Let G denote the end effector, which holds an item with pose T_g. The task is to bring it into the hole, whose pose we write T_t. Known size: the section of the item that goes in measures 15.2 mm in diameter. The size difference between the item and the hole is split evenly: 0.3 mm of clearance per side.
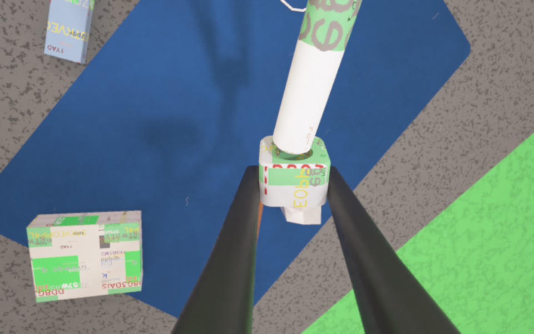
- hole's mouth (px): (293, 151)
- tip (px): (290, 145)
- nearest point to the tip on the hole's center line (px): (293, 143)

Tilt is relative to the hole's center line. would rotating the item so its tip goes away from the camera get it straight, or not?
no

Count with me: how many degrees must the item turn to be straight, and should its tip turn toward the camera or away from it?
7 degrees, toward the camera.

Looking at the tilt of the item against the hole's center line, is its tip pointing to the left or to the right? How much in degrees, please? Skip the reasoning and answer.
left, 13°

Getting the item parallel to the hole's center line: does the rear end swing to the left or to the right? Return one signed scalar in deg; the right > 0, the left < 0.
-13

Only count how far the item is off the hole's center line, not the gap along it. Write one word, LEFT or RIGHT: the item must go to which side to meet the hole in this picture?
RIGHT

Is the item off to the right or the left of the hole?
It's off to the left.

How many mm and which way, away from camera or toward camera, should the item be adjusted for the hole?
2 mm away from the camera.

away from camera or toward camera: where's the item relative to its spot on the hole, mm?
toward camera, 2 mm
